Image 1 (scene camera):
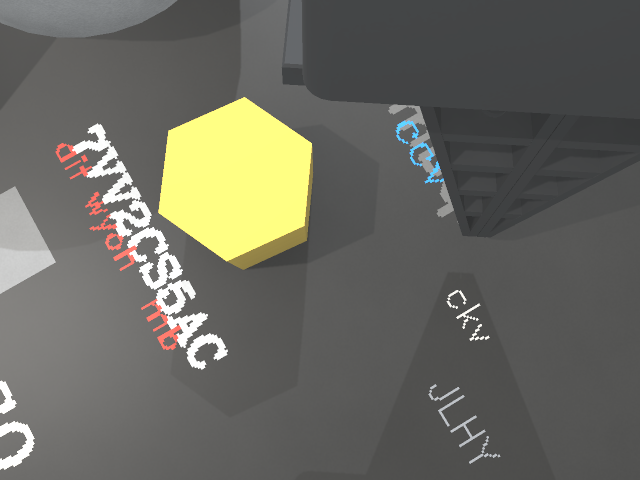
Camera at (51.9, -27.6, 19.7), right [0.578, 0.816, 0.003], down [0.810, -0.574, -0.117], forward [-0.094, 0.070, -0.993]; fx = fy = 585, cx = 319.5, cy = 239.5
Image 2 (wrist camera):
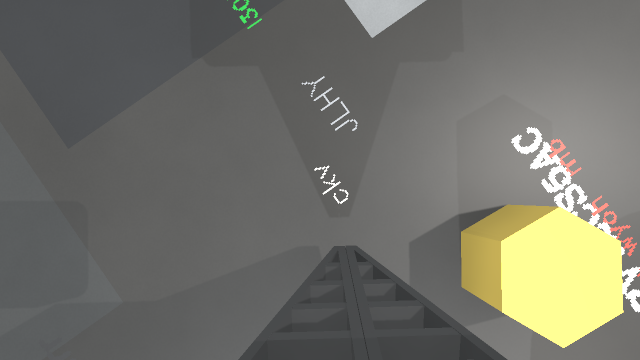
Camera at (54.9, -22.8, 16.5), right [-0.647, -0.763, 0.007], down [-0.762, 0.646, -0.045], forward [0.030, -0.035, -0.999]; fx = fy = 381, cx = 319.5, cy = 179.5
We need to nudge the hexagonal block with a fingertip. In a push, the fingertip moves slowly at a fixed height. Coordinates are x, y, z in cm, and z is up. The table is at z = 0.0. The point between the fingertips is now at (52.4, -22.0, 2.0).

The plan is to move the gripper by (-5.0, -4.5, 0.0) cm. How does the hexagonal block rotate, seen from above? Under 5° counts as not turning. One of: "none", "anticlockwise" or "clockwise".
anticlockwise

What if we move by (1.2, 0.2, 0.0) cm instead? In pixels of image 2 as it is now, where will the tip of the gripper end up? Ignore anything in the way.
(319, 241)
